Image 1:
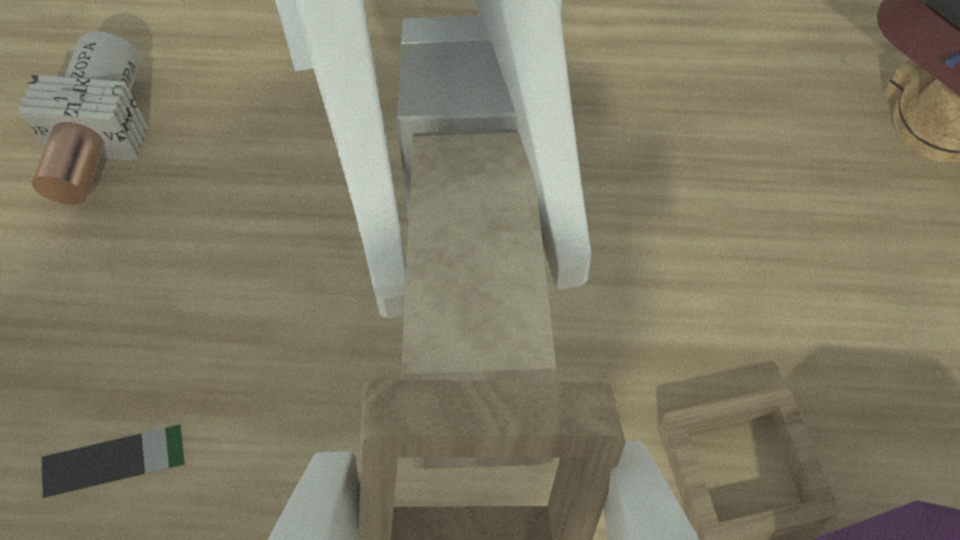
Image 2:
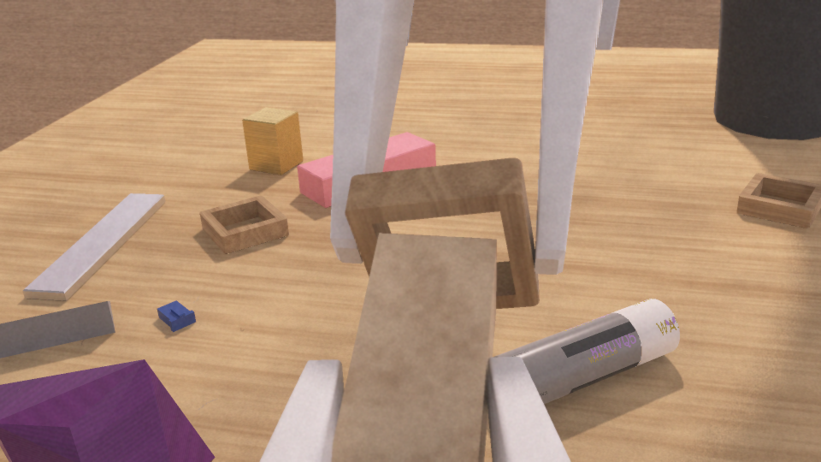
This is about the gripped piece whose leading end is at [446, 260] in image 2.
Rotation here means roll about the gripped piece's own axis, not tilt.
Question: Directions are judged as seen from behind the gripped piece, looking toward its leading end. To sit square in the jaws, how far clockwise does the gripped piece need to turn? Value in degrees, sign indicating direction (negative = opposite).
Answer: -8.3

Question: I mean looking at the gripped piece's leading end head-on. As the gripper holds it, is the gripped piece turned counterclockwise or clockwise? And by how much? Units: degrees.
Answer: 8.3° counterclockwise

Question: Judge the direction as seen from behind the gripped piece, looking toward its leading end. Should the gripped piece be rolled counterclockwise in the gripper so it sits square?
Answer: Yes

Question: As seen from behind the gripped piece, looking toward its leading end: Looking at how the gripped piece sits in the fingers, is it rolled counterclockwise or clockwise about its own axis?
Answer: Clockwise
